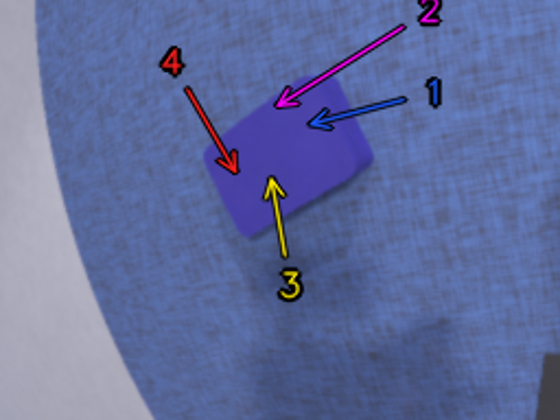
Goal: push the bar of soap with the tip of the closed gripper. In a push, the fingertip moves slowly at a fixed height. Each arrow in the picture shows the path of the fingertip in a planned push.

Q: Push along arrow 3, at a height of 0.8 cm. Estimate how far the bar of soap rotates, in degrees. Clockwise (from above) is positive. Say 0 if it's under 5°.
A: 27
